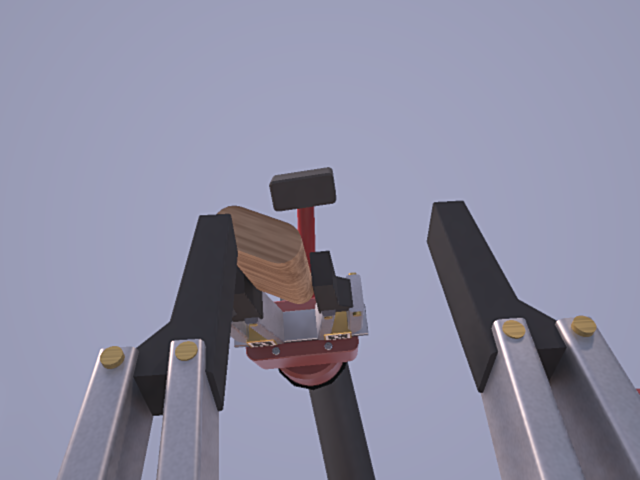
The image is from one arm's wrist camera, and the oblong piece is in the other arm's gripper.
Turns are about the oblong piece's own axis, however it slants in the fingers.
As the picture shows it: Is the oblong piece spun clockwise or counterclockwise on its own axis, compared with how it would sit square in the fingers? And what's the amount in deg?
Clockwise, 26°
